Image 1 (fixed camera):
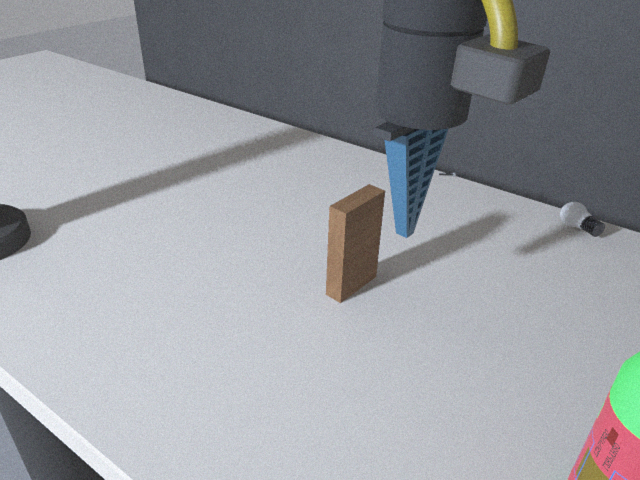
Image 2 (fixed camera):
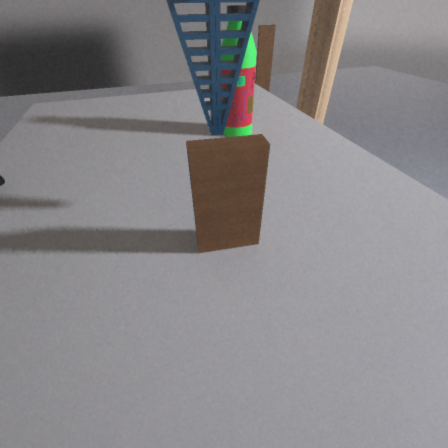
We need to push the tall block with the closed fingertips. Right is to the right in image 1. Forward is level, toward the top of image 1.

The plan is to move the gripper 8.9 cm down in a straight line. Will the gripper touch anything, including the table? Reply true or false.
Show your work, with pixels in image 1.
Path of the gripper's tip: [404, 233] to [393, 318]
Height above the table: 7.9 cm to -1.0 cm
After 8.0 cm, a finger hits the table at [391, 306].
Answer: true
